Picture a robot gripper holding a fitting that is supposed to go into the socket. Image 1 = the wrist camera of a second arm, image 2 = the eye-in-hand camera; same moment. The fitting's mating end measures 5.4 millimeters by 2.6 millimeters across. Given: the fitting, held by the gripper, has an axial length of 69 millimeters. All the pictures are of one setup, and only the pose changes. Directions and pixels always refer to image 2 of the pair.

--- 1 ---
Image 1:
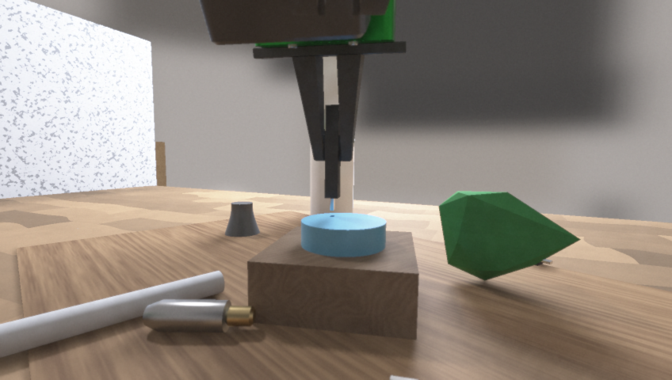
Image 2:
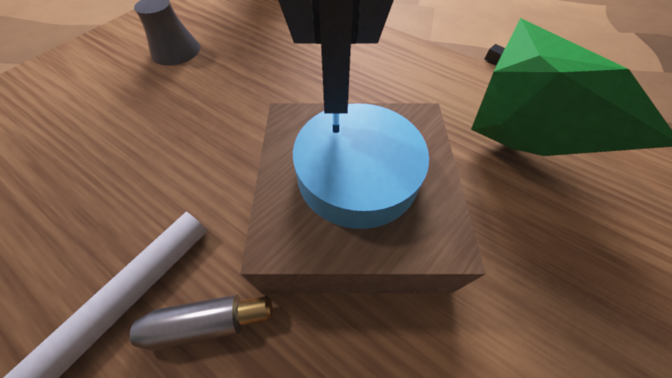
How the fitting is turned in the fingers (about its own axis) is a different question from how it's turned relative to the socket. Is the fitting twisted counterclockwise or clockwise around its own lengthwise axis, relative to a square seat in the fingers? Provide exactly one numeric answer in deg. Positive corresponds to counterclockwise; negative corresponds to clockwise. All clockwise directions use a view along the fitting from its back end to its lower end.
0

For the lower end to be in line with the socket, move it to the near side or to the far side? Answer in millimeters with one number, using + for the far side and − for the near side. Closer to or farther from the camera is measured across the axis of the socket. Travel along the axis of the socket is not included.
0

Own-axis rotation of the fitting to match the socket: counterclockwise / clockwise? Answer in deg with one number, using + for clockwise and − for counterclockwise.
0
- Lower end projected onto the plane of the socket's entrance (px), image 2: (335, 127)
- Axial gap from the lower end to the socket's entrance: 4 mm

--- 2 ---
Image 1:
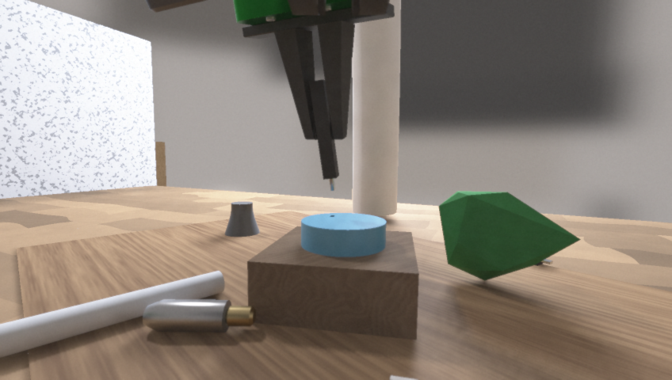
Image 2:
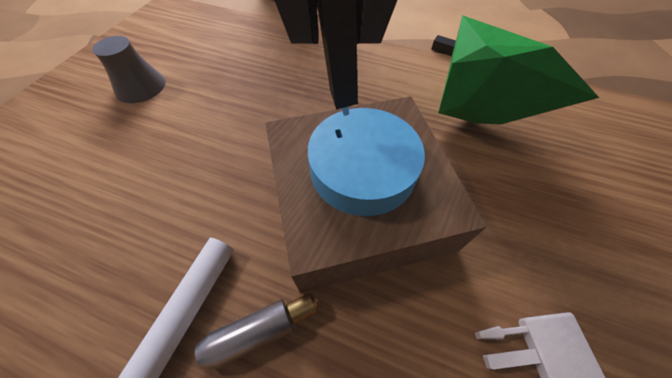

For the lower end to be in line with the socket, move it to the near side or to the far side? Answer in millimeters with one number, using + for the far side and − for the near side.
4
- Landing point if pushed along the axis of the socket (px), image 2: (344, 140)
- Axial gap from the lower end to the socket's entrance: 18 mm
